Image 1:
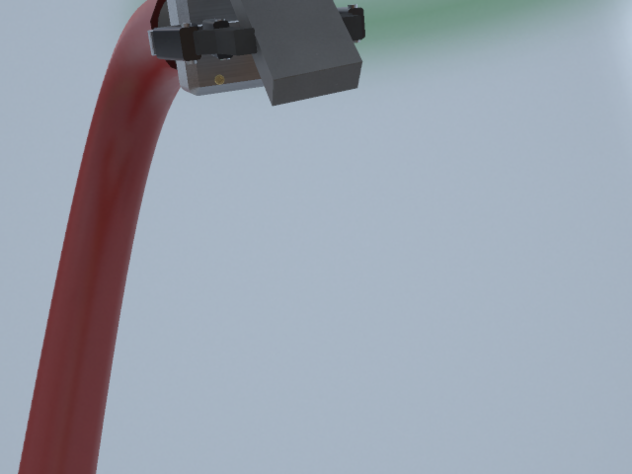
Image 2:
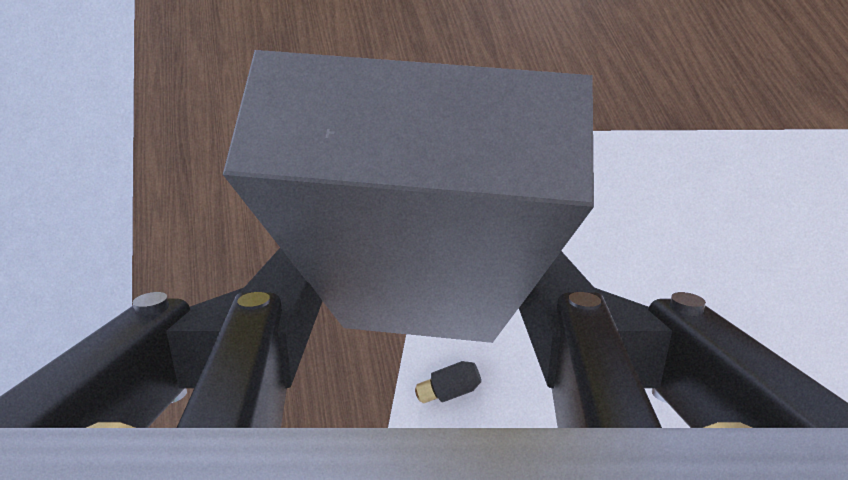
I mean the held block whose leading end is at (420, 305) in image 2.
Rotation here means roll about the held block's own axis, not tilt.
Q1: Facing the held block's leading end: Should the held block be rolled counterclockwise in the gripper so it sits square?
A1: no
